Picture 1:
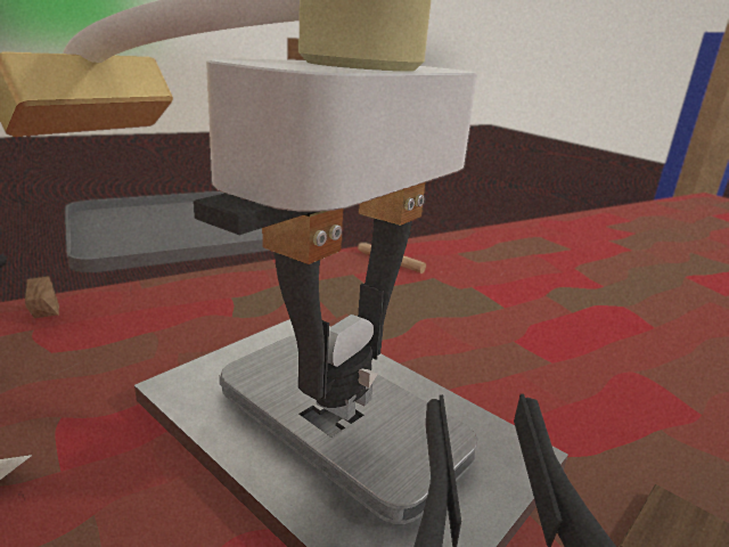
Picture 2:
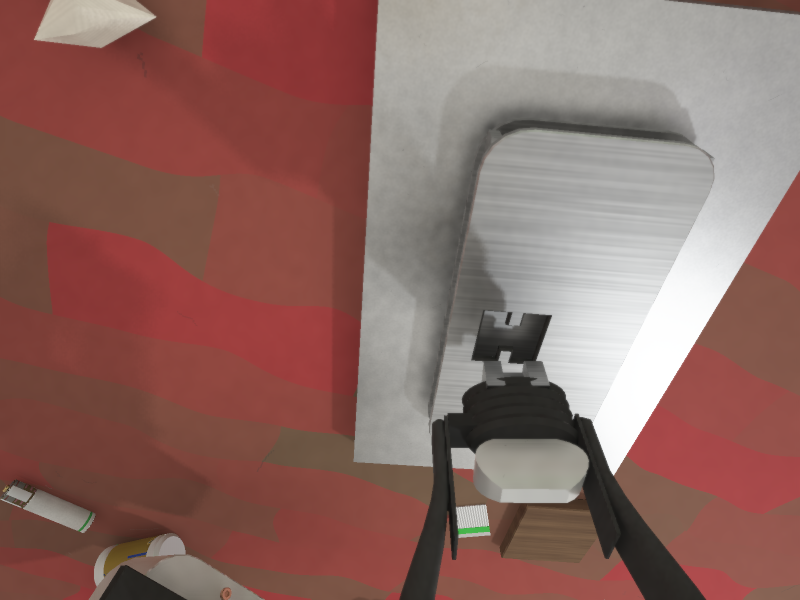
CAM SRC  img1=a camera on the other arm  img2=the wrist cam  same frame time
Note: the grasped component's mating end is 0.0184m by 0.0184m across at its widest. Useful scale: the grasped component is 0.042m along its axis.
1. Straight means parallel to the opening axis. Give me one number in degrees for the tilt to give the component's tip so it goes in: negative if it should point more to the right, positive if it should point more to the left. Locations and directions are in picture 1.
+2.1°

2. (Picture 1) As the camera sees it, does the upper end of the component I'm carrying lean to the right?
No

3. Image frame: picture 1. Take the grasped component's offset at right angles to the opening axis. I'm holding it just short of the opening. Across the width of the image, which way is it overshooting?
To the right.

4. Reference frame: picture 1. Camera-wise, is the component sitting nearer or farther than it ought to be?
nearer

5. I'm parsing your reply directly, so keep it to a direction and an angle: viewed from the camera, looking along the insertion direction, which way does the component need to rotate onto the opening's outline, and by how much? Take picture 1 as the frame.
clockwise 6.6°

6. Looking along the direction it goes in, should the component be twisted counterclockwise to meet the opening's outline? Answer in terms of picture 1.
No.
